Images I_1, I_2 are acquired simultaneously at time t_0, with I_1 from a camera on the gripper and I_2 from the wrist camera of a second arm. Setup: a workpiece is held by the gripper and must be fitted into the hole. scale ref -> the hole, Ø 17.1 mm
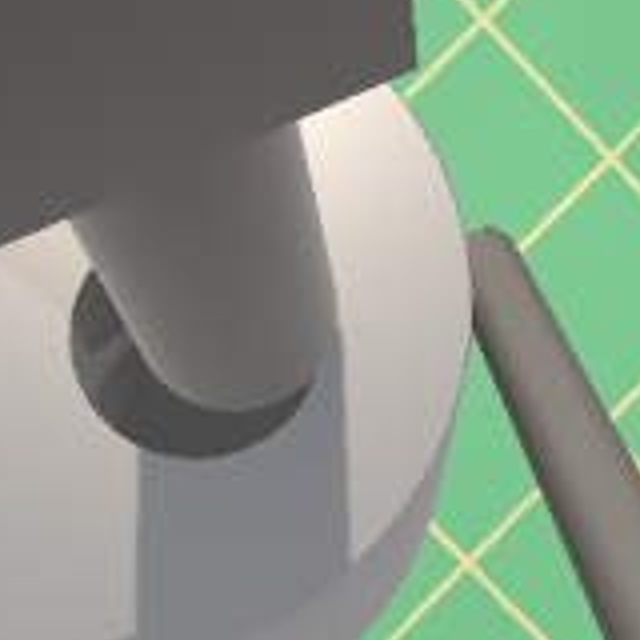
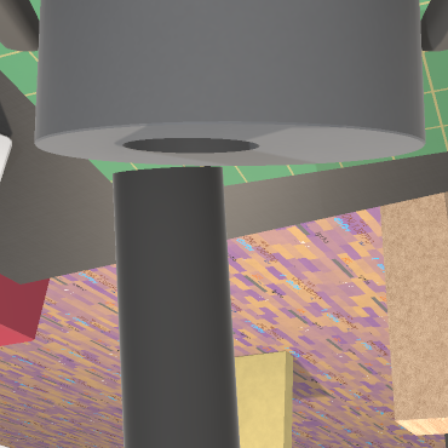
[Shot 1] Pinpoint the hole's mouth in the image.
x=195, y=333
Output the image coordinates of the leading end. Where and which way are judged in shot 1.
x=235, y=310
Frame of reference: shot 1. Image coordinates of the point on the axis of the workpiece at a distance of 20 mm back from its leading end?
x=198, y=214
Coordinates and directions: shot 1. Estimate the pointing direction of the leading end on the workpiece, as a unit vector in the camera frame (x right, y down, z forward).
[0.19, 0.36, 0.92]
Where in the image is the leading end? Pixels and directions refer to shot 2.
x=167, y=170
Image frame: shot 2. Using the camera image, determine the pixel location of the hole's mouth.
x=191, y=146
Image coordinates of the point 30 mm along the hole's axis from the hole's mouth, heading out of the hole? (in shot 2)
x=189, y=398
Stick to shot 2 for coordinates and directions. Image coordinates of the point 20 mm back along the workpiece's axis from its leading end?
x=176, y=337
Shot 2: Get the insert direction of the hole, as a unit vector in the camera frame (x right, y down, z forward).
[0.00, -0.99, 0.15]
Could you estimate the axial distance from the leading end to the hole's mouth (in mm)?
3.1
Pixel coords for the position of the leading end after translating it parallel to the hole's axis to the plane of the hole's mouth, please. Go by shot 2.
x=168, y=145
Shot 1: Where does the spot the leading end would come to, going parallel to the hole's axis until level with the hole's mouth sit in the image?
x=237, y=323
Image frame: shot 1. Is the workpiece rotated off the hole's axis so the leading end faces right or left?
right
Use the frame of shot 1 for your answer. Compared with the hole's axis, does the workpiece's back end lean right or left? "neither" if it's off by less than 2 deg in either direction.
left
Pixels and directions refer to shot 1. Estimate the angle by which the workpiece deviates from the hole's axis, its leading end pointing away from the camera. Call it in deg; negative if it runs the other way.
-1
